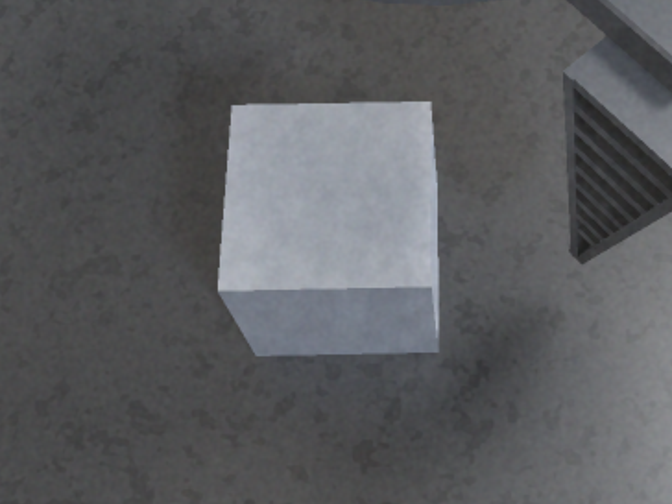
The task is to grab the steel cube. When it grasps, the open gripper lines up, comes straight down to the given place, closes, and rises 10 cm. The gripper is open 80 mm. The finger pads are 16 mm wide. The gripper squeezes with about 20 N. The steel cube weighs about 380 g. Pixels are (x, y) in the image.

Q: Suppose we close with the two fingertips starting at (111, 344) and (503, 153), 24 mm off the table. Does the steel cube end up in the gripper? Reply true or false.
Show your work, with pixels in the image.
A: Way in: clear.
The fingers overlap it by 12 mm from their tips.
Width at the pads: 46 mm
Once gripped, the pads press on it about 5° from head-on.
Weight: about 380 g
Center of mass: (339, 234), 4 mm horizontally from the middle of where it's gripped
The pads can hold that.
Answer: true
